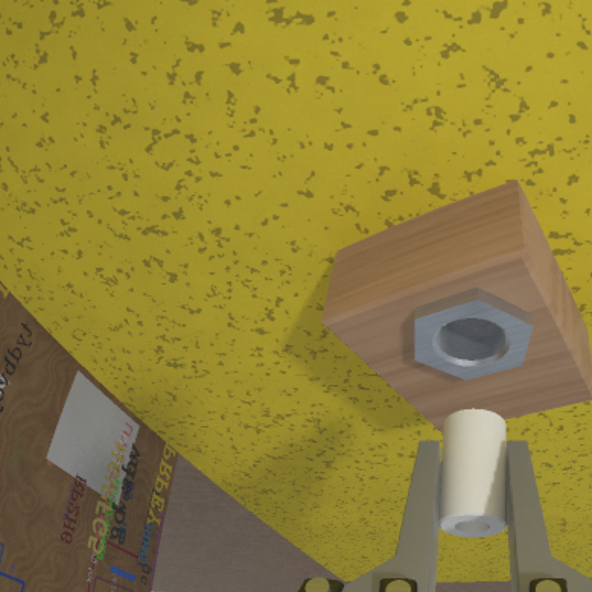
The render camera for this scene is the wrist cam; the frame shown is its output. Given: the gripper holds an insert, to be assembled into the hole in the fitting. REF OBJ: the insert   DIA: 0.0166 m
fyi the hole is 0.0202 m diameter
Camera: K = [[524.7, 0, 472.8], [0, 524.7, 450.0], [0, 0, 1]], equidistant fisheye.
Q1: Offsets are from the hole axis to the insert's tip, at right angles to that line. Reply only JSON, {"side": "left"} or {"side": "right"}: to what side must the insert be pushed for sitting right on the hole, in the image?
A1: {"side": "left"}
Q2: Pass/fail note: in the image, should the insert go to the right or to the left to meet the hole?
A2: To the left
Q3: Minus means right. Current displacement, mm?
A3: -1.0 mm
